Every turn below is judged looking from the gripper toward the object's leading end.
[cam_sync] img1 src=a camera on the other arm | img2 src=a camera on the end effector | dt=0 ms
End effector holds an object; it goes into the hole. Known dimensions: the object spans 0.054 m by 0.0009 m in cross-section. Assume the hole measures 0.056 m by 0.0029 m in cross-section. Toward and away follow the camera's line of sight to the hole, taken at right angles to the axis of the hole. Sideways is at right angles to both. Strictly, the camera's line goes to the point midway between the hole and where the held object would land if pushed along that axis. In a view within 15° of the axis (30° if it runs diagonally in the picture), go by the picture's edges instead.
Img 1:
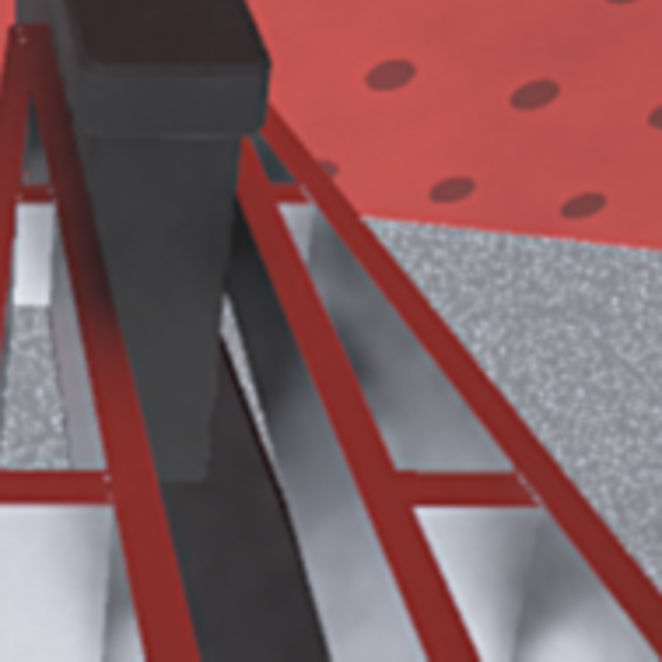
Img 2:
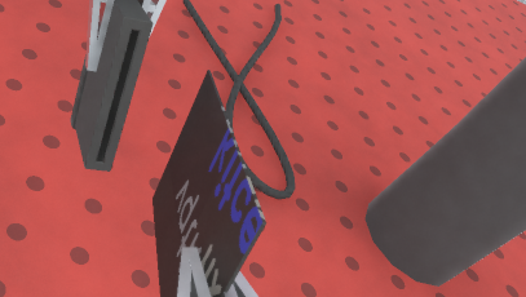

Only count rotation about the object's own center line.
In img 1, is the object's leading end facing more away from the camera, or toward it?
Toward
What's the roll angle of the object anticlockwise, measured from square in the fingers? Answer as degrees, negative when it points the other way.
-18
